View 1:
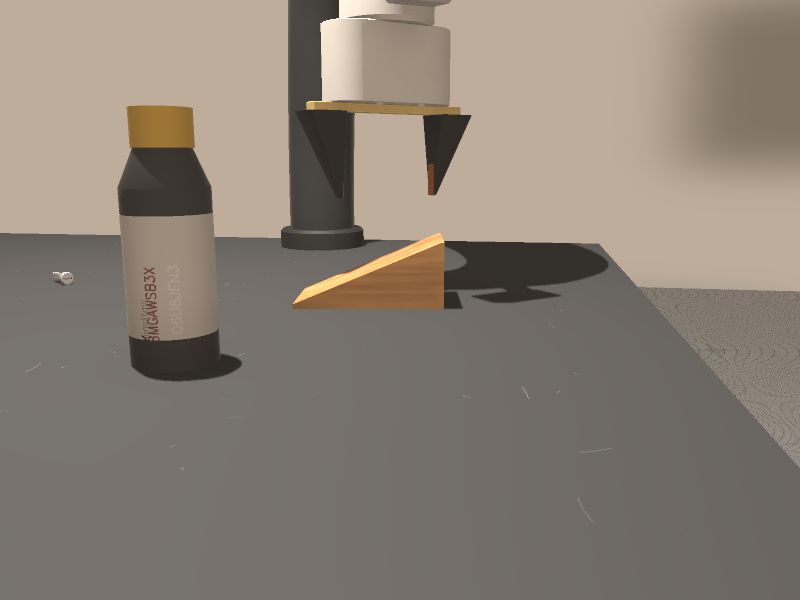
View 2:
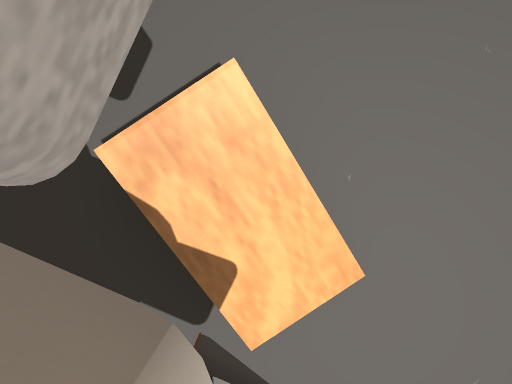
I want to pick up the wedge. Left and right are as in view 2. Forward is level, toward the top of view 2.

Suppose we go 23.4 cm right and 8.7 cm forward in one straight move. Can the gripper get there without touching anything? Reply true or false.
false
